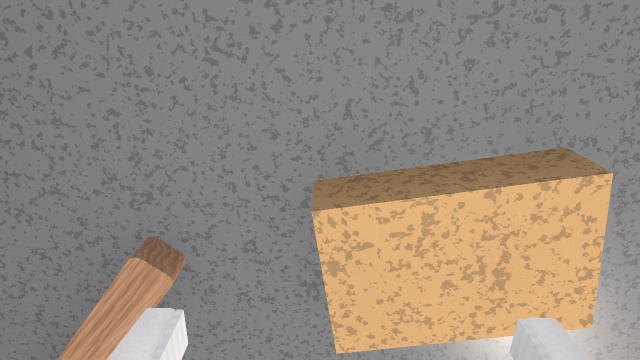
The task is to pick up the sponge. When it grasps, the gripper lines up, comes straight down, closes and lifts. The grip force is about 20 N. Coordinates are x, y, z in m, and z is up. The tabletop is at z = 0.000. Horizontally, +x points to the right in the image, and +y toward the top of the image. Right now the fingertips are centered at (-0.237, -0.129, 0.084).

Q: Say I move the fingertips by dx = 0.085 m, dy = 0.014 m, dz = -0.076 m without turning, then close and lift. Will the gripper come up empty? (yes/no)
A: yes
